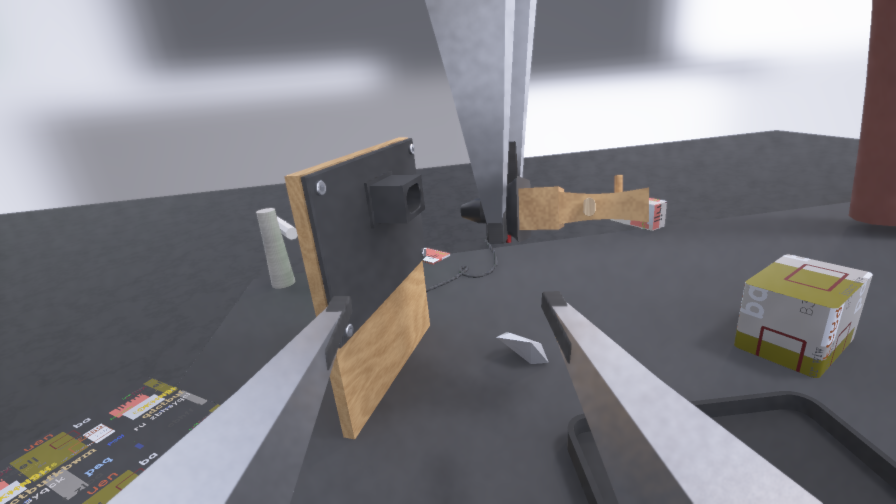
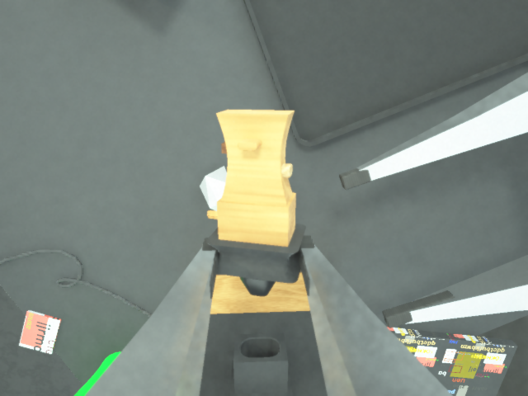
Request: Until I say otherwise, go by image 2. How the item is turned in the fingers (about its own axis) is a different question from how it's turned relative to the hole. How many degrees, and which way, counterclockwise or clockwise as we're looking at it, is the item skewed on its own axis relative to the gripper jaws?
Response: 15.9 degrees clockwise

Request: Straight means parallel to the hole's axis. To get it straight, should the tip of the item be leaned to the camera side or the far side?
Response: Lean it 2.4° to the camera side.

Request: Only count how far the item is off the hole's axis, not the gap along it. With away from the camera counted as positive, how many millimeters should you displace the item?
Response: -6.2 mm

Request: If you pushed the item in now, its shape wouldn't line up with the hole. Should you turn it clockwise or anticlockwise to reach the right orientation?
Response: Turn it anticlockwise.
